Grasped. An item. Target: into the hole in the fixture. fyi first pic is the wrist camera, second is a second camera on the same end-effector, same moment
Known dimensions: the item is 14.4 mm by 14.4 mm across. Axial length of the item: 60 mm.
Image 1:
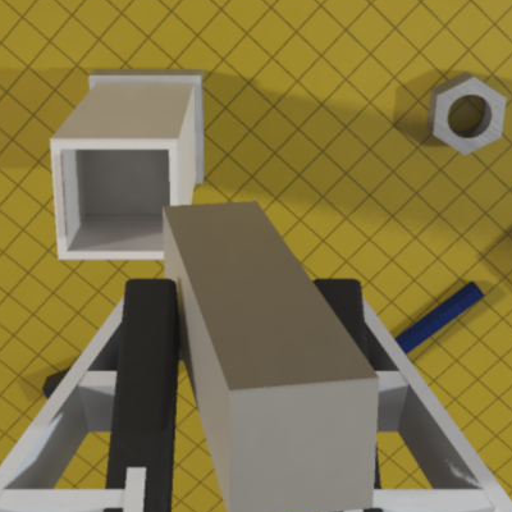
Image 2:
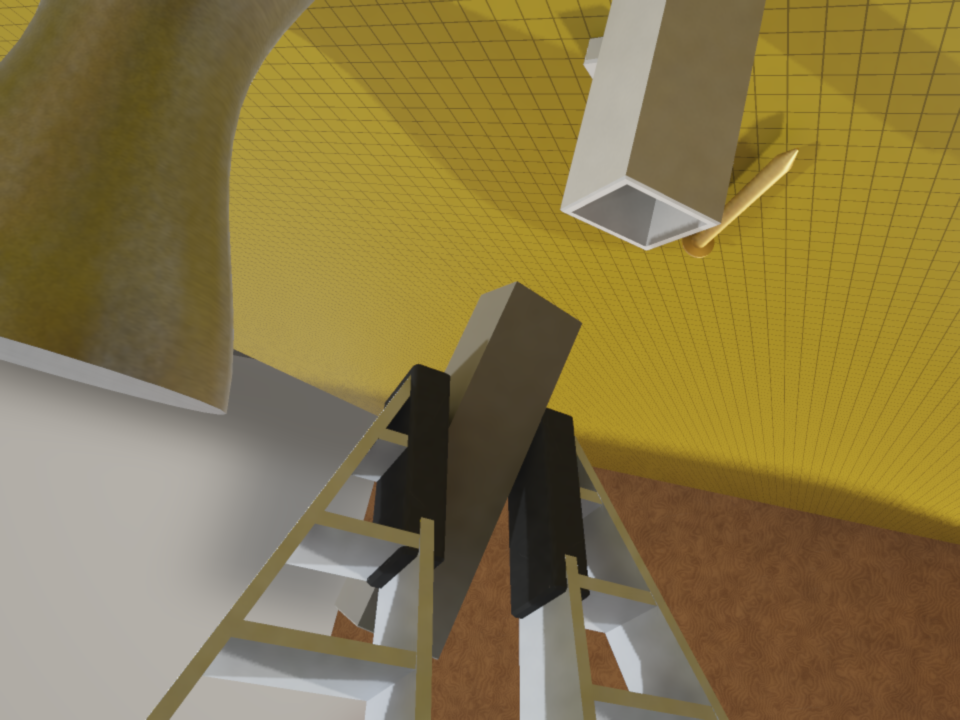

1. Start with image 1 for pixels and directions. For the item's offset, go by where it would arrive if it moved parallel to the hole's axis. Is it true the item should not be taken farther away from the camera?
No
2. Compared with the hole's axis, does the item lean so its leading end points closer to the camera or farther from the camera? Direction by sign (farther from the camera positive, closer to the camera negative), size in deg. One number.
+3.3
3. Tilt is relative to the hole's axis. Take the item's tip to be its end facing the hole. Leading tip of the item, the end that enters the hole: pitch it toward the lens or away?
Toward the lens
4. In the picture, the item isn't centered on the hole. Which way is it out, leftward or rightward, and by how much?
Rightward, 16.8 mm
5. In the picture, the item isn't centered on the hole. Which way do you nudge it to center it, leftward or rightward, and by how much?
Leftward, 16.8 mm
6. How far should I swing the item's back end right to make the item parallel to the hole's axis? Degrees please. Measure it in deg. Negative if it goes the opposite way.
-9.9
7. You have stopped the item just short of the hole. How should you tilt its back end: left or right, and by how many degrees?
Left, 9.9°
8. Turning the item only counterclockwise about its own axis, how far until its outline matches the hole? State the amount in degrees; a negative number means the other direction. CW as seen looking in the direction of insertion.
0.0
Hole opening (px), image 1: (116, 201)
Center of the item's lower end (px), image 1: (210, 248)
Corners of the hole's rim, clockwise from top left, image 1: (59, 149), (169, 149), (171, 251), (66, 251)
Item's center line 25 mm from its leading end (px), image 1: (239, 310)
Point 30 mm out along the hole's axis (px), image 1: (92, 260)
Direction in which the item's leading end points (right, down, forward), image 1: [-0.18, -0.32, 0.93]
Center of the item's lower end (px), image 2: (530, 307)
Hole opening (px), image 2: (637, 217)
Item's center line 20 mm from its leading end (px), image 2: (485, 406)
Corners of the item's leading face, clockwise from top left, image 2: (481, 294), (517, 280), (582, 322), (542, 331)
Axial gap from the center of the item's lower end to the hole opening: 25.2 mm
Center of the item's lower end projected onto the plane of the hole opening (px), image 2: (562, 182)
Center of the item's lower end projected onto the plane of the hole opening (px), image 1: (214, 200)
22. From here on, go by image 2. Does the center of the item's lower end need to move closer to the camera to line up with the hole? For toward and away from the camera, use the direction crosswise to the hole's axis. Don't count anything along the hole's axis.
No
